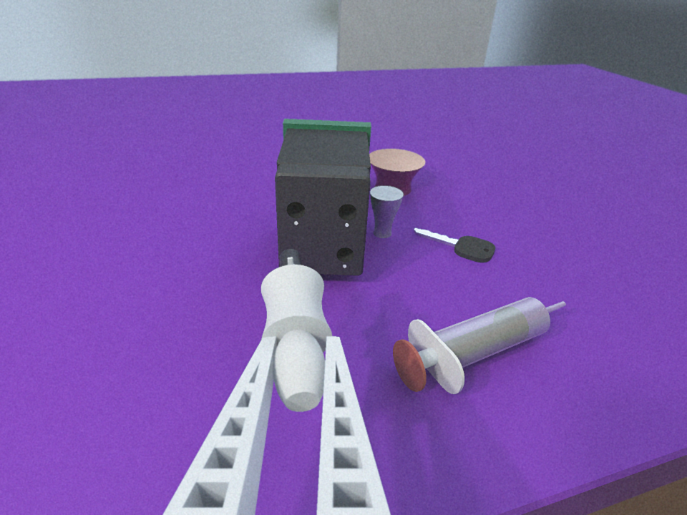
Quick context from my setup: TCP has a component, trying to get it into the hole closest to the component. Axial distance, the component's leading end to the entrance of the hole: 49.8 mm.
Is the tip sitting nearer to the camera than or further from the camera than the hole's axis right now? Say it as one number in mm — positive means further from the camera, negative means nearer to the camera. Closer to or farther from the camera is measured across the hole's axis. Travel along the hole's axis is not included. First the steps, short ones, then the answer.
Tip at [290, 256], hole at [295, 210]
Gap along the axis ≈ 49.8 mm
Pushed straight in, it lands at [299, 204]
Its miss has a component of 6.0 px nearer to the camera
Scale that way ≈ 1.62 px/mm
Offset = 6.0 / 1.62 = 3.7 mm
So: -3.7

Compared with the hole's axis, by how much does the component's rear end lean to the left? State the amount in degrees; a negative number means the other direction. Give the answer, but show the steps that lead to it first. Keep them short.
Tip at [290, 256]
50 mm back along its center line: [297, 343]
If it were straight, that would be at [276, 335]
The difference has a component of 22.4 px to the right
At about 2.78 px/mm, that's 22.4 / 2.78 = 8.1 mm
Its rear end leans asin(8.1 / 50) = 9° that way, so its tip points to the left
So: -9

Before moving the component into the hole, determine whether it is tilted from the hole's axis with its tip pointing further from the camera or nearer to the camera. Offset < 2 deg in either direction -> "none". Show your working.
Tip at [290, 256]
50 mm back along its center line: [297, 343]
If it were straight, that would be at [276, 335]
The difference has a component of 6.2 px further from the camera
At about 1.99 px/mm, that's 6.2 / 1.99 = 3.1 mm
Its rear end leans asin(3.1 / 50) = 4° that way, so its tip points nearer to the camera
So: Nearer

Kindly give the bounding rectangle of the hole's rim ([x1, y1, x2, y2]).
[286, 202, 305, 218]

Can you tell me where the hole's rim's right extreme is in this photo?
[305, 212]

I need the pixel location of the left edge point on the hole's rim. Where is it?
[286, 208]

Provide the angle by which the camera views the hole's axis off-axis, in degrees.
29 deg

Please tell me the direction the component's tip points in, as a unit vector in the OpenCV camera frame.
[-0.14, -0.64, 0.76]
